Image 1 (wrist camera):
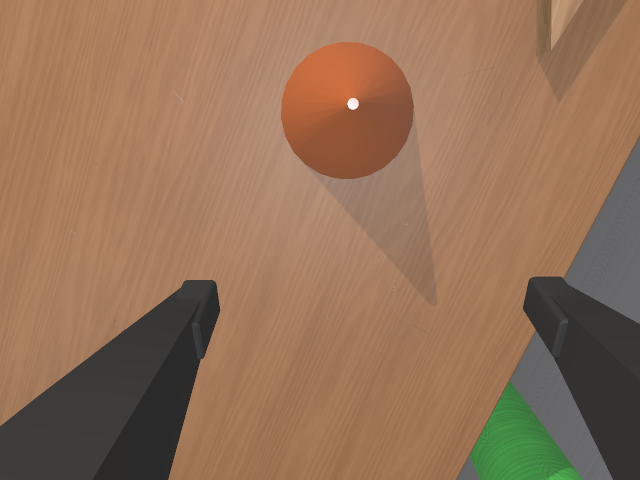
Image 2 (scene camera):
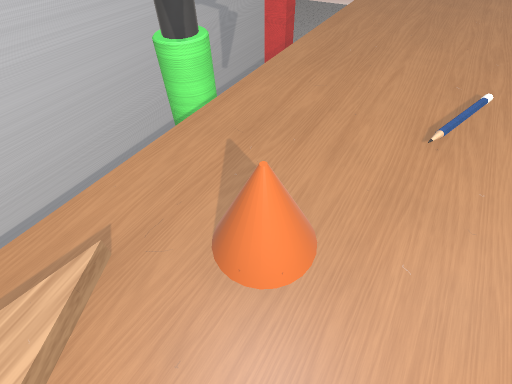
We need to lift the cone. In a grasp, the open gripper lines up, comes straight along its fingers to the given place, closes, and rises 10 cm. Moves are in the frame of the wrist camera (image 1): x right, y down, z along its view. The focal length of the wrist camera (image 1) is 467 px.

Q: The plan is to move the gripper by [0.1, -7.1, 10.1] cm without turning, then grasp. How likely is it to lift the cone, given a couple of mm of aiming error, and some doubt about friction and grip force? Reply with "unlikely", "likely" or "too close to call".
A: too close to call
